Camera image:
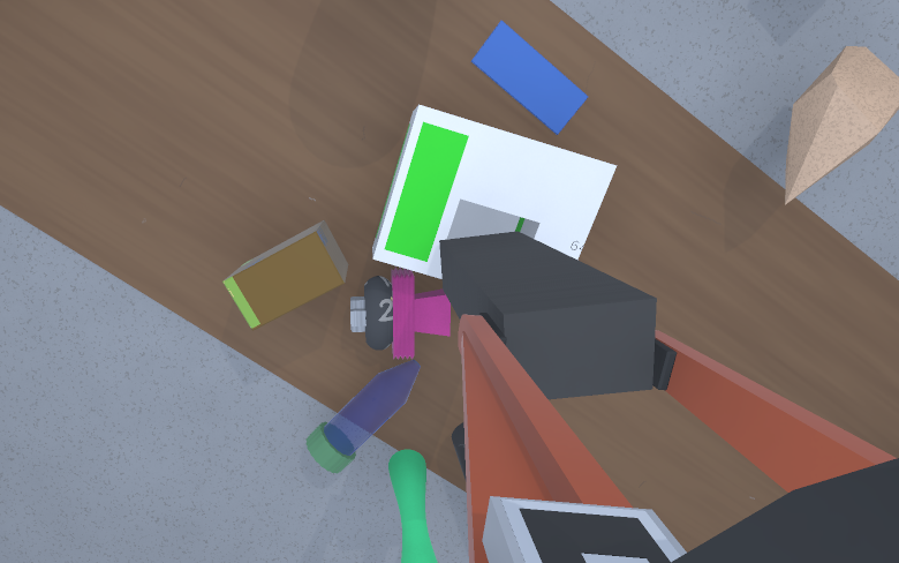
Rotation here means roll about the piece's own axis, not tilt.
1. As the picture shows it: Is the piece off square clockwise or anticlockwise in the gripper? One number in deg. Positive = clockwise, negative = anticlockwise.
-11.4
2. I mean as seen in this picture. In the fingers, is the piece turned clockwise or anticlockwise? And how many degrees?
11.4° anticlockwise
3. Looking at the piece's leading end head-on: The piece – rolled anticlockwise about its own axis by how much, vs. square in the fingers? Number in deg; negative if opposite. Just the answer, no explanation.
-11.4
